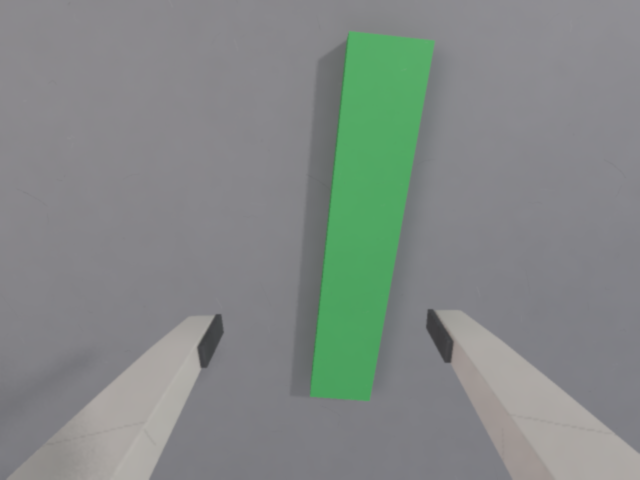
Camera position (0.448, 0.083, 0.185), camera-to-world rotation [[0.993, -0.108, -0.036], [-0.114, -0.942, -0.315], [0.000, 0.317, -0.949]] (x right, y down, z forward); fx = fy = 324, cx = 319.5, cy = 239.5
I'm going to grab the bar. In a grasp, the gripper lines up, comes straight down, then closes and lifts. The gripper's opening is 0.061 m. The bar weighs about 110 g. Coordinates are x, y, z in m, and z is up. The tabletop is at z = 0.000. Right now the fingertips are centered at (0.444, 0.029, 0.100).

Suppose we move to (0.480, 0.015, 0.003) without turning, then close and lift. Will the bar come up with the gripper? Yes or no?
No

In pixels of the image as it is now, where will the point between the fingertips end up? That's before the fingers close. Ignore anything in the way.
(385, 244)

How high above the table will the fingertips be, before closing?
0.003 m

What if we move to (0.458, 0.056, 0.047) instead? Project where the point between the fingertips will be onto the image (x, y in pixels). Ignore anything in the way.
(348, 193)

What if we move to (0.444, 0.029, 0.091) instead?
(324, 305)
